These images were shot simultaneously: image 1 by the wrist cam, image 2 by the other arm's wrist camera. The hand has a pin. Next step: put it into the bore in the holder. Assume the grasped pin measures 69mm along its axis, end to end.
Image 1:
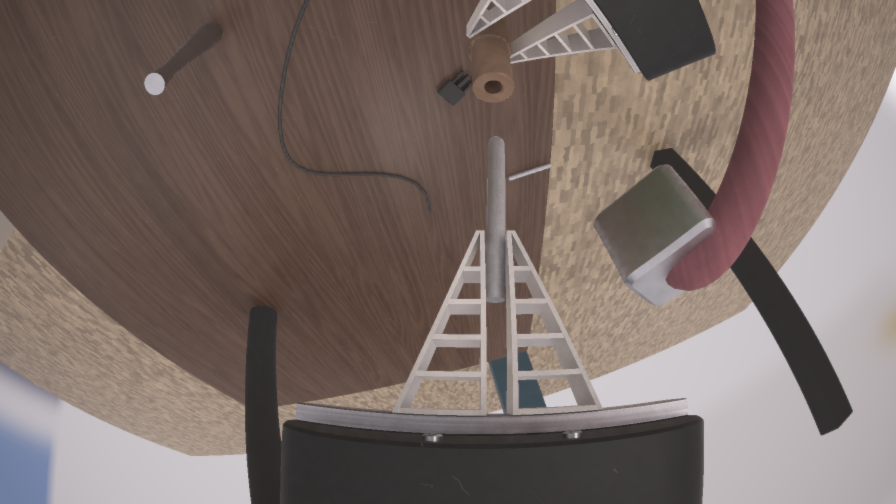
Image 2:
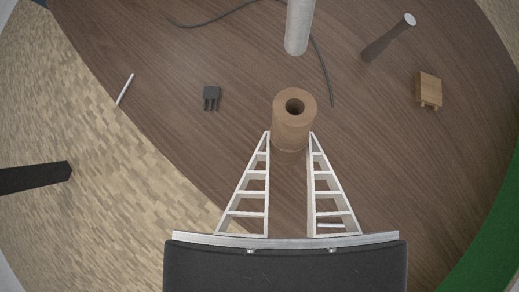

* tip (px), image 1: (496, 138)
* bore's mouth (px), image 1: (493, 88)
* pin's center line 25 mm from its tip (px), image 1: (496, 187)
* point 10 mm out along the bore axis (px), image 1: (494, 102)
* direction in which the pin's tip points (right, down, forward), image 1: [0.07, -0.91, 0.40]
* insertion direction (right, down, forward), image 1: [0.03, -0.92, 0.40]
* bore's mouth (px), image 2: (295, 105)
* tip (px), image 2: (294, 53)
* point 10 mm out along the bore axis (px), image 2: (297, 92)
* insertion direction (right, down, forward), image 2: [0.06, 0.33, 0.94]
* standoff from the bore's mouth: 28 mm
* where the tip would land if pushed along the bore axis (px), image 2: (288, 99)
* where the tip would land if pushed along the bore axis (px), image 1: (492, 94)
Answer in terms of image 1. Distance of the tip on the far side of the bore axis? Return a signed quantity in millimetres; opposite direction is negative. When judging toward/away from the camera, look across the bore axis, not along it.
+4
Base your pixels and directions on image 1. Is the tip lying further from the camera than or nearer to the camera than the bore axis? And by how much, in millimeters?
4 mm further
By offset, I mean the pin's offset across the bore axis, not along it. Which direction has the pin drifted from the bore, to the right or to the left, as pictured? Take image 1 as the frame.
It has drifted to the left.
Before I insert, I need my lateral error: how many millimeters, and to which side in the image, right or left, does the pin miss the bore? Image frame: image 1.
1 mm, left
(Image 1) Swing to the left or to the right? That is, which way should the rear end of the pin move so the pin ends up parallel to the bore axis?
right
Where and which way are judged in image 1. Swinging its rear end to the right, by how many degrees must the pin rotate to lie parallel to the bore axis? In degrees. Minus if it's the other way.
+3
